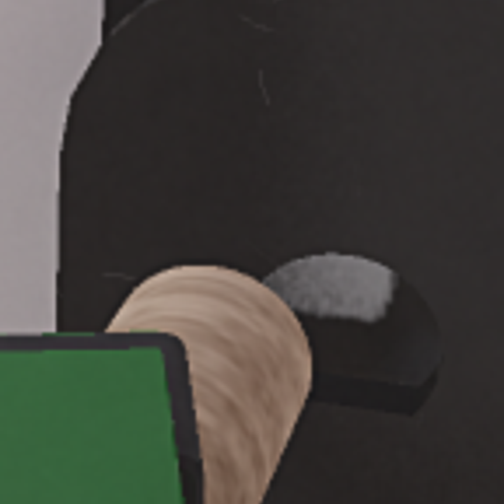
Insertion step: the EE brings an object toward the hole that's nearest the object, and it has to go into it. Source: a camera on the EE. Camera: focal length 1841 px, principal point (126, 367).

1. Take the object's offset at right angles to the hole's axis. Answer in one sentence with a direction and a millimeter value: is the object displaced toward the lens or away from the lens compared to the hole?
It is displaced 5.1 mm toward the lens.
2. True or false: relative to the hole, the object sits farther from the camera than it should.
False
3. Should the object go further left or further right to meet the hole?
right
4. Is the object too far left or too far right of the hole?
left
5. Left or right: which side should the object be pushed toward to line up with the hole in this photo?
right
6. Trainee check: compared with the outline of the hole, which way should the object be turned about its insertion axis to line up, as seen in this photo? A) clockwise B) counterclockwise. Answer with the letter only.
A
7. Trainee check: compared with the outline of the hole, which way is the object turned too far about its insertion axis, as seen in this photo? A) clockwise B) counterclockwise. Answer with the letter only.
B
